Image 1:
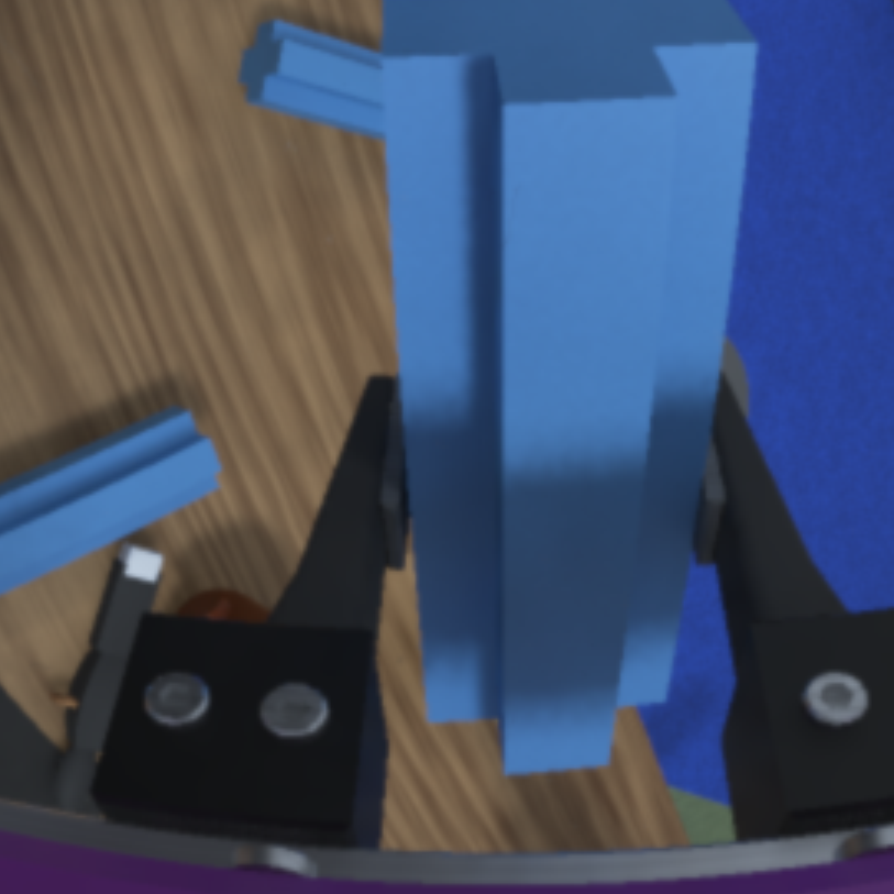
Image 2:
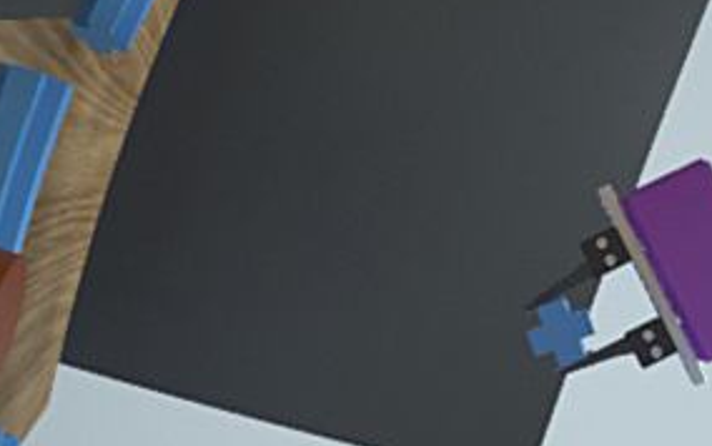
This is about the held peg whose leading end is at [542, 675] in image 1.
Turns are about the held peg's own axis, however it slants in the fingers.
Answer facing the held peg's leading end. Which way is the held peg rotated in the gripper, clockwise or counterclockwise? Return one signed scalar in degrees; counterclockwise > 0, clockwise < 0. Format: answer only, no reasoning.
-5
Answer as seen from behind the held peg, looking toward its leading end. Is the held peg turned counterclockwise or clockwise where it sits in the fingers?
Counterclockwise
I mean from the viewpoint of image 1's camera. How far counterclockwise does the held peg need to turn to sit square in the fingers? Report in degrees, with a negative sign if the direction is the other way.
-5
